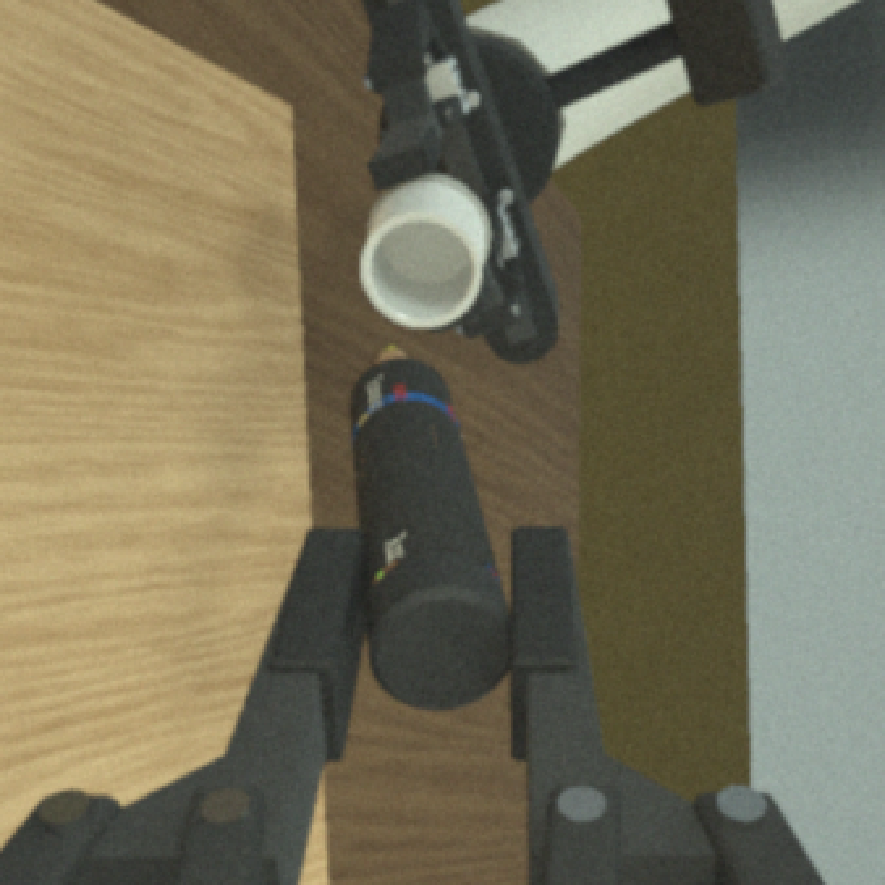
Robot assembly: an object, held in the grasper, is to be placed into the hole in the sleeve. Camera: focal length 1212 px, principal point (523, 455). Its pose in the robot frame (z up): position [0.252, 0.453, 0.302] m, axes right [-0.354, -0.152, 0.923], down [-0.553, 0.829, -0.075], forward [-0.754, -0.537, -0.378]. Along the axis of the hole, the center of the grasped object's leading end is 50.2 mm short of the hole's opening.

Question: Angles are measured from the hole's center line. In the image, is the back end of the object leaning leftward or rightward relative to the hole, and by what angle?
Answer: Rightward, 8°
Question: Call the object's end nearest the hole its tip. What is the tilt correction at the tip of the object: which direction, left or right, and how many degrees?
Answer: Right, 8°
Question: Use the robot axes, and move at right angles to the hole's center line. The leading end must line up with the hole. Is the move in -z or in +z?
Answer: +z
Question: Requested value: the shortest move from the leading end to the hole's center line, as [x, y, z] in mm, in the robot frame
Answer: [-1.6, 0.1, 1.9]
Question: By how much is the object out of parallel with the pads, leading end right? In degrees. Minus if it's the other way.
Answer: -9
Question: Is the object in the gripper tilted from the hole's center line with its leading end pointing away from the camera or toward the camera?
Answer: away
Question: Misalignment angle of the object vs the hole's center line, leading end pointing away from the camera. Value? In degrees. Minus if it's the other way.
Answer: 4
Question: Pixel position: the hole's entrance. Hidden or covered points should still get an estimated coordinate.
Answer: (421, 271)
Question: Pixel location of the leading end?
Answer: (391, 349)
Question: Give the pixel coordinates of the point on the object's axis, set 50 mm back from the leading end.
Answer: (410, 460)
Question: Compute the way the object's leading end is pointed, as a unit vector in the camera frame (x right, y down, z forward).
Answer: [-0.16, -0.43, 0.89]
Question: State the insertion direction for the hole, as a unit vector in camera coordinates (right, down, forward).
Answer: [0.00, -0.46, 0.89]
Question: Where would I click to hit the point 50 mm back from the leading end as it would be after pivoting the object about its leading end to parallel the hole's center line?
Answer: (361, 469)
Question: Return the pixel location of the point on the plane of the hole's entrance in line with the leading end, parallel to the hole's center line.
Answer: (411, 267)
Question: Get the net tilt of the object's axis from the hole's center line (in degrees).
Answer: 9 degrees
